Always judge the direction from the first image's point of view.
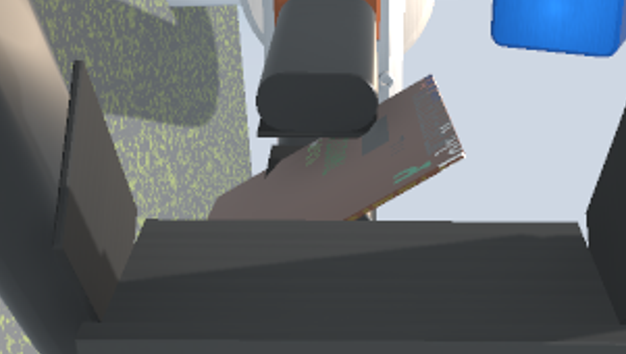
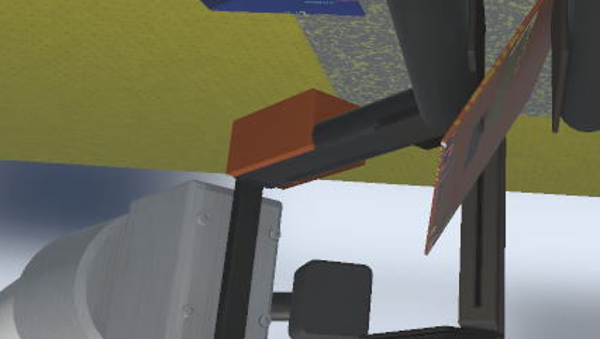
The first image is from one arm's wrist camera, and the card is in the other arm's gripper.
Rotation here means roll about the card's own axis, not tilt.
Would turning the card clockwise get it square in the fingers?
Yes
